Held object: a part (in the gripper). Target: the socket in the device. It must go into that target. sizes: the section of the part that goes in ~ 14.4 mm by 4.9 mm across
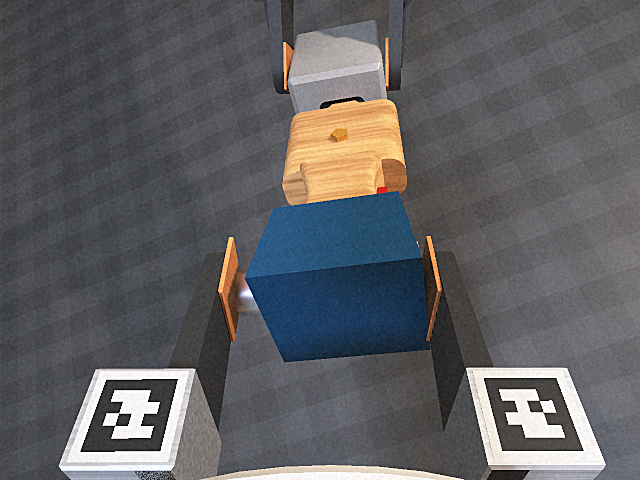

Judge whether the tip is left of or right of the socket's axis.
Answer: Right
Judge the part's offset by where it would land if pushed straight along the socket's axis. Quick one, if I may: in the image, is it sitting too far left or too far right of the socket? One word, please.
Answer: right
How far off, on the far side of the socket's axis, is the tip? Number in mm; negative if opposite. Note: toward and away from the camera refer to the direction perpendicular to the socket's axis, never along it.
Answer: -0.5
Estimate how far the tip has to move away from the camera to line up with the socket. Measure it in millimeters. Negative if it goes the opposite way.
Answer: 0.5
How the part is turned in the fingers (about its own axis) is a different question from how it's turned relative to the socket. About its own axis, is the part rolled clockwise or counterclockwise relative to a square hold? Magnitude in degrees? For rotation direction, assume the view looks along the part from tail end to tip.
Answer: Counterclockwise, 11°
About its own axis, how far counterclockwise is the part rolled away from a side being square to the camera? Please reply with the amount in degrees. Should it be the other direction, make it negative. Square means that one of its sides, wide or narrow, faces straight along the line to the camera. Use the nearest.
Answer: 10
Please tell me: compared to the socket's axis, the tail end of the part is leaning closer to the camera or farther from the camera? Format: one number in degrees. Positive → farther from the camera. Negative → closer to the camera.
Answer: 0
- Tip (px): (344, 106)
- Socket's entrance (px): (342, 107)
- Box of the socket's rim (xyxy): [318, 95, 366, 119]
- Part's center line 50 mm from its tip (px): (344, 193)
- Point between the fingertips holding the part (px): (329, 263)
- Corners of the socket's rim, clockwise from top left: (318, 102), (363, 95), (366, 112), (322, 119)
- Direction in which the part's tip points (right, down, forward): [0.03, -0.70, 0.72]
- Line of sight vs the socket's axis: 29°
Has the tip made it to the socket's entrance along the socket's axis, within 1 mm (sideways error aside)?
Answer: Yes
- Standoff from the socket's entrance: 0.2 mm
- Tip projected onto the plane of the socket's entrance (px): (344, 106)
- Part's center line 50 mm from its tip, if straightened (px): (344, 193)
